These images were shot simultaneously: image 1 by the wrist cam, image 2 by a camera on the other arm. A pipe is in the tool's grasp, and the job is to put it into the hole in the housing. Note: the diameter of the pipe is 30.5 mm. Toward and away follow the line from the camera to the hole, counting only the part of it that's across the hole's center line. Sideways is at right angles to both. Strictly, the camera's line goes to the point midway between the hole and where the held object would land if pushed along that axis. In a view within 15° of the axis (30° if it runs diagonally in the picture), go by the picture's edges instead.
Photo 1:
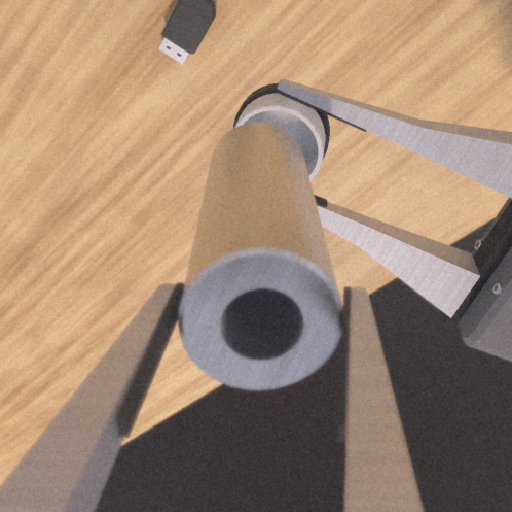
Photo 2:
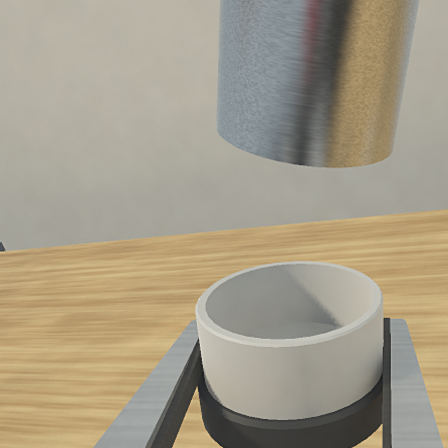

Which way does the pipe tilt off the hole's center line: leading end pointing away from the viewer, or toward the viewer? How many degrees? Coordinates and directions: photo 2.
Away, 7 degrees
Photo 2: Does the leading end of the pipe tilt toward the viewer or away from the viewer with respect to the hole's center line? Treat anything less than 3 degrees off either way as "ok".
Away
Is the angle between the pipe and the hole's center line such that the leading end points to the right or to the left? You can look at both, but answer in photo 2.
Left
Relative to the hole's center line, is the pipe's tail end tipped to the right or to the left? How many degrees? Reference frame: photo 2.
Right, 8 degrees
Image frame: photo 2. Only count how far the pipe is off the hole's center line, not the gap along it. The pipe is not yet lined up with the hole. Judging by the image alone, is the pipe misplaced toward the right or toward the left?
Toward the right
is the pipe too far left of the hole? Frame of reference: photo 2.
no
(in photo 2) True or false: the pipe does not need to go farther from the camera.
True
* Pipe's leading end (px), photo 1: (258, 168)
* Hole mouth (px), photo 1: (276, 151)
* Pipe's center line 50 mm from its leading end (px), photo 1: (260, 226)
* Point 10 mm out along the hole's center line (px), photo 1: (273, 161)
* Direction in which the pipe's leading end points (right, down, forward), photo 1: [-0.14, -0.39, 0.91]
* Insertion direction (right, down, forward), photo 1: [0.01, -0.49, 0.87]
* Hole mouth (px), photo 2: (290, 296)
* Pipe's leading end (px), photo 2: (306, 133)
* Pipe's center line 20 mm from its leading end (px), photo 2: (319, 12)
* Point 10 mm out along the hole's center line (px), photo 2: (287, 247)
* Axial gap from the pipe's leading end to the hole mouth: 30 mm
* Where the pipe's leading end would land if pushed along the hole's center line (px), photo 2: (314, 287)
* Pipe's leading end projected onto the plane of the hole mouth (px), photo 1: (270, 136)
